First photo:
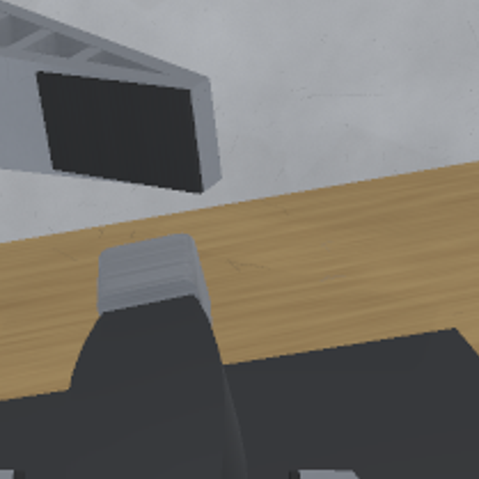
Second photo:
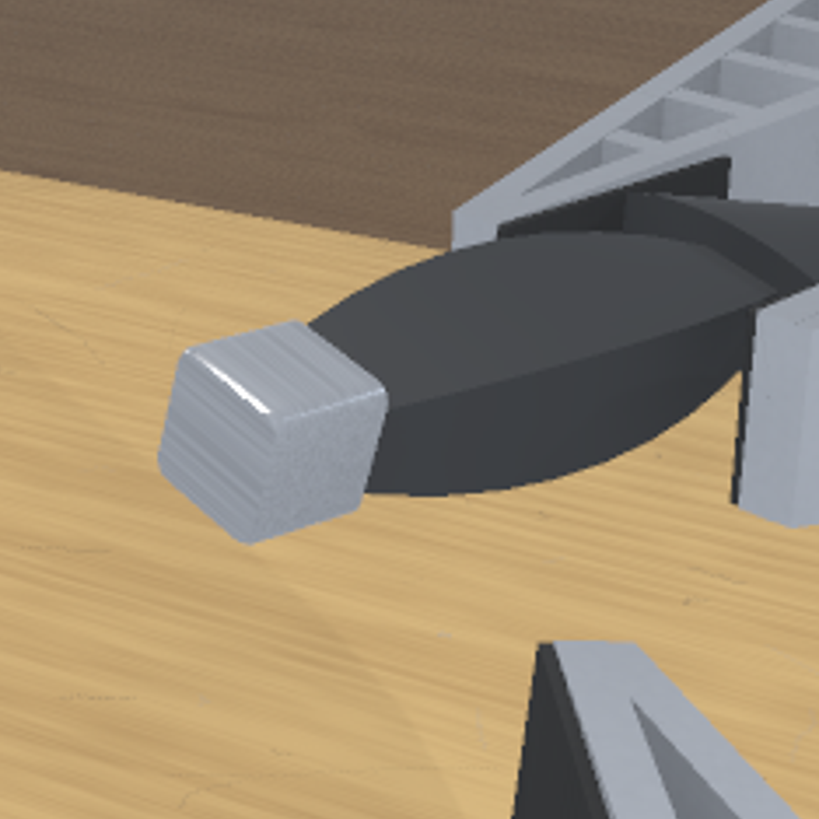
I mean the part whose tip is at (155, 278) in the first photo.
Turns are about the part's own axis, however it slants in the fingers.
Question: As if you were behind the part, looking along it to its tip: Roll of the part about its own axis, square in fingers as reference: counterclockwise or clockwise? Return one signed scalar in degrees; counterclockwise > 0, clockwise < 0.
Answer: 13.7

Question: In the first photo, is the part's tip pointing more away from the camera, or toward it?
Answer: Away

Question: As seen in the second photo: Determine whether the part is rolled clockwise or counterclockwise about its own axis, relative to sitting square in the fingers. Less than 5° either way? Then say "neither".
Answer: Clockwise
